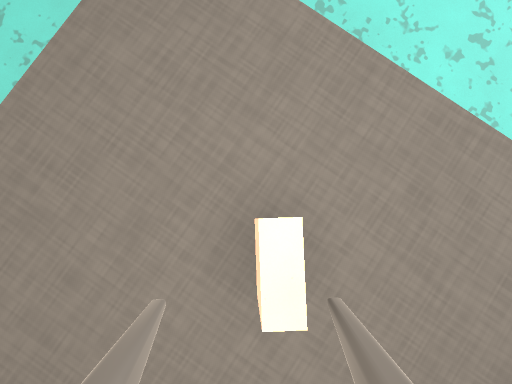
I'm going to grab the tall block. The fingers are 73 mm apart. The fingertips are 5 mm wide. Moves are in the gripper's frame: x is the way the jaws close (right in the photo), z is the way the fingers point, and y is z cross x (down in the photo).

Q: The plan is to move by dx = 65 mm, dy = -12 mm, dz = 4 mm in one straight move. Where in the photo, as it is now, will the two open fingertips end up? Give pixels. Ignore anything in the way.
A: (308, 273) and (465, 272)

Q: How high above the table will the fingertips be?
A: 55 mm

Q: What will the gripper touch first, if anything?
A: The tall block

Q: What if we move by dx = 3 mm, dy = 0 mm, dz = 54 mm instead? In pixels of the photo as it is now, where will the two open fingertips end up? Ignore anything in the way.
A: (191, 250) and (311, 250)

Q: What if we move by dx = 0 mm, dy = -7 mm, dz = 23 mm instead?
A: (175, 264) and (317, 263)

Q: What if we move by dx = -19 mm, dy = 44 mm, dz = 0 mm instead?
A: (131, 382) and (282, 380)

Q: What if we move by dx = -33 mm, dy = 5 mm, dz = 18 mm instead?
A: (107, 292) and (253, 290)
